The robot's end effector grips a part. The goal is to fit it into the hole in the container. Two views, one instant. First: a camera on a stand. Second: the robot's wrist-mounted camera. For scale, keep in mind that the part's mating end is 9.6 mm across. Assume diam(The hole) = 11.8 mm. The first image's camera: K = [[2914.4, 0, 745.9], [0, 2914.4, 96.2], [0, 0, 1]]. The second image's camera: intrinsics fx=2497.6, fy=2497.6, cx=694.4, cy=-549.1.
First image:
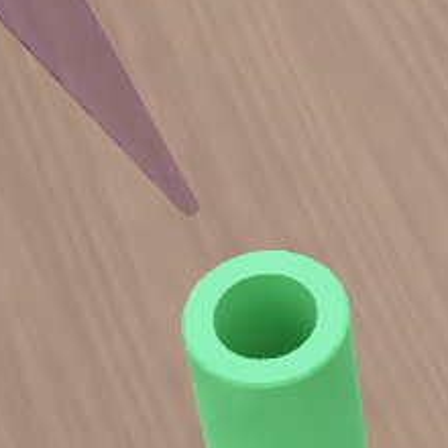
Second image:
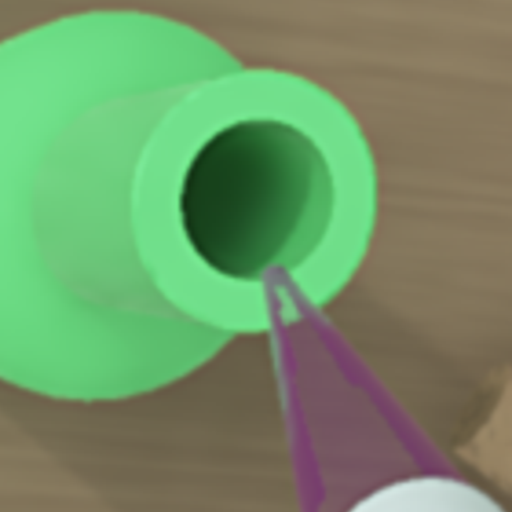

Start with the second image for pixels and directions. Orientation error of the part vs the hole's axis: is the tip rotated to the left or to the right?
right
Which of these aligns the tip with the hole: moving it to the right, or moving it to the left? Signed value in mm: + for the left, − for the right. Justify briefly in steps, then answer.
Tip at (274, 278), hole at (257, 199)
Gap along the axis ≈ 20.1 mm
Pushed straight in, it lands at (210, 272)
Its miss has a component of 43.2 px to the left
Scale that way ≈ 13.26 px/mm
Offset = 43.2 / 13.26 = 3.3 mm
=> -3.3
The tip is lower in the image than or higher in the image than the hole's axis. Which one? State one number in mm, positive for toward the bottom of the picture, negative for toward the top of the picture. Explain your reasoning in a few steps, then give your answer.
Tip at (274, 278), hole at (257, 199)
Gap along the axis ≈ 20.1 mm
Pushed straight in, it lands at (210, 272)
Its miss has a component of 72.8 px toward the bottom of the picture
Scale that way ≈ 14.05 px/mm
Offset = 72.8 / 14.05 = 5.2 mm
=> 5.2
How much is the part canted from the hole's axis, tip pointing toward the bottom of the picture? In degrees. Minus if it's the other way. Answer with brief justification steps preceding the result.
Tip at (274, 278)
30 mm back along its center line: (349, 441)
If it were straight, that would be at (400, 291)
The difference has a component of 149.6 px toward the bottom of the picture
At about 18.99 px/mm, that's 149.6 / 18.99 = 7.9 mm
Its tail end leans asin(7.9 / 30) = 15° that way, so its tip points toward the top of the picture
=> -15
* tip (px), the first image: (190, 208)
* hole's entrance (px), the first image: (265, 316)
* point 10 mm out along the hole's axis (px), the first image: (256, 264)
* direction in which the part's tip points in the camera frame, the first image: [0.23, 0.55, 0.80]
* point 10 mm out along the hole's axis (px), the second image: (290, 198)
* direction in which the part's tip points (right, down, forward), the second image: [-0.30, 0.02, 0.95]
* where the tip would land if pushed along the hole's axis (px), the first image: (210, 314)
